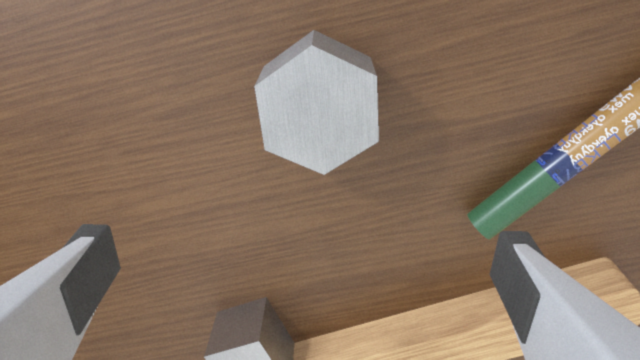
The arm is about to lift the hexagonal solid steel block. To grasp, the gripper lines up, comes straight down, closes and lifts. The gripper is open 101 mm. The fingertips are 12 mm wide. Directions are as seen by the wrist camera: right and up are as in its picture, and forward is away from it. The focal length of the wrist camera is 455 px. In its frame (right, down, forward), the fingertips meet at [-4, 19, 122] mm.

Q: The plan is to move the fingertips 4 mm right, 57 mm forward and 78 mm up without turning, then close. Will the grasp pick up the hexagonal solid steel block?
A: No.

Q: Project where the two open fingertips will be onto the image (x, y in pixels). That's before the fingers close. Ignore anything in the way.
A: [190, 26] and [448, 29]

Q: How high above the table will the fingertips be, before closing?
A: 9 mm

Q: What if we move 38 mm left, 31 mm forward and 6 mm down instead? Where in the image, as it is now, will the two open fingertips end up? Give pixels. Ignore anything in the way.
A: [44, 250] and [344, 255]

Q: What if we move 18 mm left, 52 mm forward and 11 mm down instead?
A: [130, 255] and [394, 259]

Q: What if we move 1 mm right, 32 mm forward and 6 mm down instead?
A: [160, 251] and [459, 256]

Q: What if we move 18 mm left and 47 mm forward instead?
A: [125, 228] and [397, 233]

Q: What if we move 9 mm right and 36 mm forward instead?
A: [186, 232] and [478, 236]
